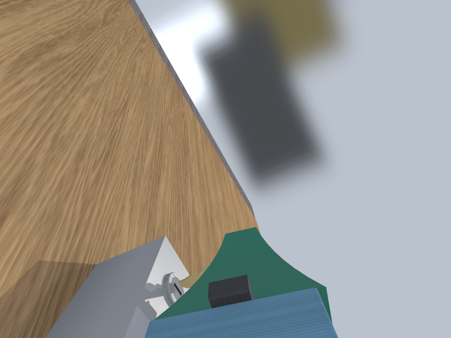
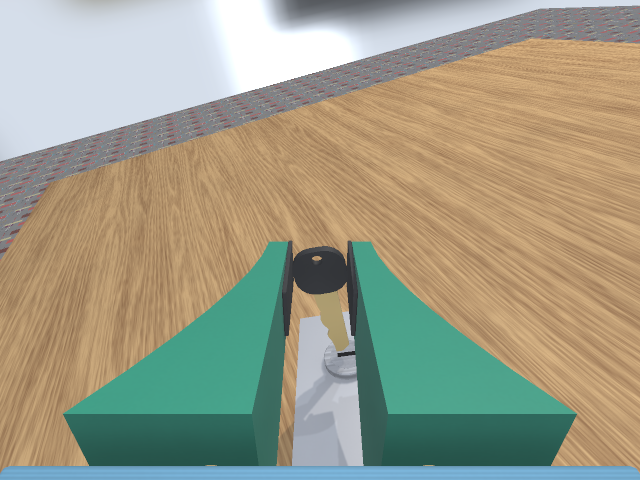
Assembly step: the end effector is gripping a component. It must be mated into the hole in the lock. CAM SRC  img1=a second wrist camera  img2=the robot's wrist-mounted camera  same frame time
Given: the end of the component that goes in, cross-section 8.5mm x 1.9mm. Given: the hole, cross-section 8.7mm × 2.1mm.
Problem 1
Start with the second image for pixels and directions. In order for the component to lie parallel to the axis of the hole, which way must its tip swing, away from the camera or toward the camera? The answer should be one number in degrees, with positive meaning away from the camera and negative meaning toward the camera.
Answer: -1
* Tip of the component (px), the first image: (180, 283)
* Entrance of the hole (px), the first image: (177, 289)
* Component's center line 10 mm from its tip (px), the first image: (195, 277)
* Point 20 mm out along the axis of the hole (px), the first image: (208, 277)
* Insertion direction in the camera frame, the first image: [-0.90, 0.40, 0.15]
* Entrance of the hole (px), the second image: (348, 353)
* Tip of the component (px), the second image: (339, 349)
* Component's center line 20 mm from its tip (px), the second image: (330, 313)
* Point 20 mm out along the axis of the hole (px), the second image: (339, 317)
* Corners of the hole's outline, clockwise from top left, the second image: (337, 353), (358, 350), (358, 354), (337, 357)
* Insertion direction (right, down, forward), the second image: [0.20, 0.83, 0.53]
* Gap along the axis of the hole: 3.1 mm
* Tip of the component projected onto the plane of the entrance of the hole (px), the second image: (340, 354)
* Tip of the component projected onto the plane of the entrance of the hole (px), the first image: (175, 285)
